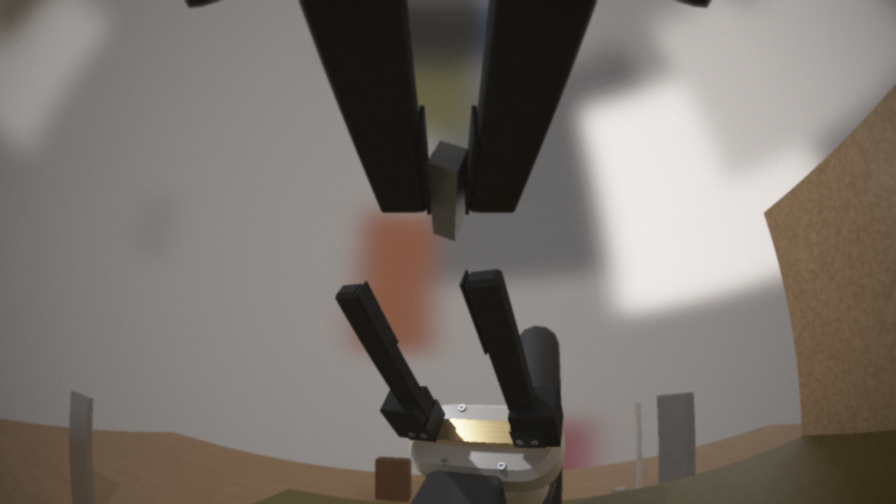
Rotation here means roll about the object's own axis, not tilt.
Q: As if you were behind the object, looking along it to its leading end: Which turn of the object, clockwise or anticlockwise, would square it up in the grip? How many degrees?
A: 22 deg anticlockwise
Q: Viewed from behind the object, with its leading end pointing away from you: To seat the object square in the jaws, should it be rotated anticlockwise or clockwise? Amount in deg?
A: 22 deg anticlockwise
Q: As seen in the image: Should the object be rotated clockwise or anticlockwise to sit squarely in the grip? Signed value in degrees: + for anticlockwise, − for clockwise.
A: 22
